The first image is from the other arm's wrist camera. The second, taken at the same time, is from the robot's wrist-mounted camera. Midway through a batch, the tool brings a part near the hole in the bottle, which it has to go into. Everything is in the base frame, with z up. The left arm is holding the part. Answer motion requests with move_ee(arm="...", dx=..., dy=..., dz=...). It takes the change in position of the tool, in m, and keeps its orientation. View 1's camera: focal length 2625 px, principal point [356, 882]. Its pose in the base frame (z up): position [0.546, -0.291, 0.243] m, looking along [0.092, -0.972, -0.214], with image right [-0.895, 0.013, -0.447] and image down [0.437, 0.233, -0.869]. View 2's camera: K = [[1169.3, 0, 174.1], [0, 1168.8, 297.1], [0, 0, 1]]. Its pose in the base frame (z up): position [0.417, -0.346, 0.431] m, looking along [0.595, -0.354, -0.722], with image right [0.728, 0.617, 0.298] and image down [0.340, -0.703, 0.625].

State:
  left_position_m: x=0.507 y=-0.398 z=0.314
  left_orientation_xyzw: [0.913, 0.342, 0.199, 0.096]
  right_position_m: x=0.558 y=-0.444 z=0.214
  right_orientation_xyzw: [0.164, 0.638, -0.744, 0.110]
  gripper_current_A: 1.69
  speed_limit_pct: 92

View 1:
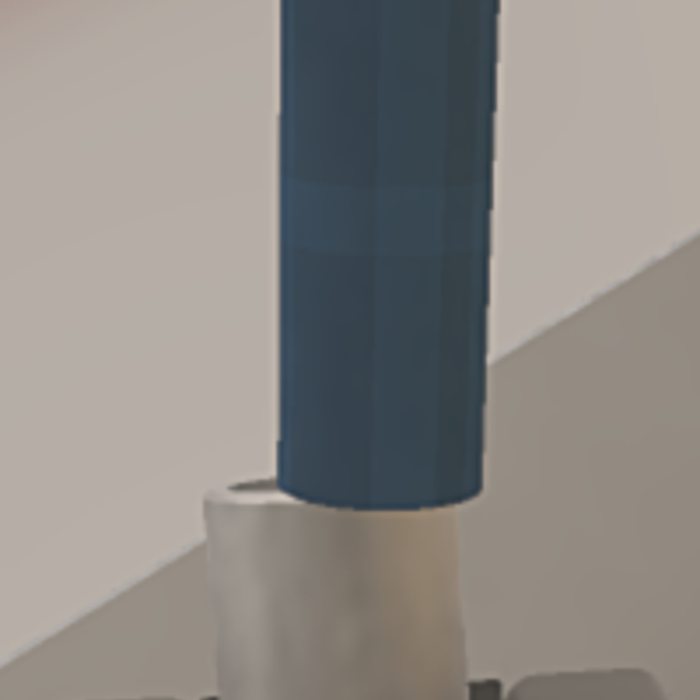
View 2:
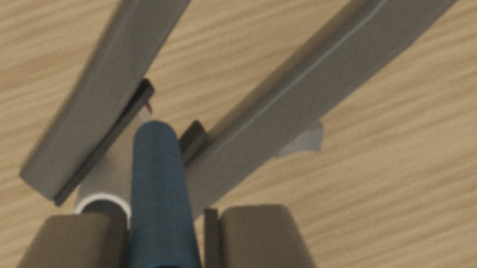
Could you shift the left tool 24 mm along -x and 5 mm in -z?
move_ee(arm="left", dx=-0.024, dy=0.000, dz=-0.005)
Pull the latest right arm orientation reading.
[0.164, 0.638, -0.744, 0.110]
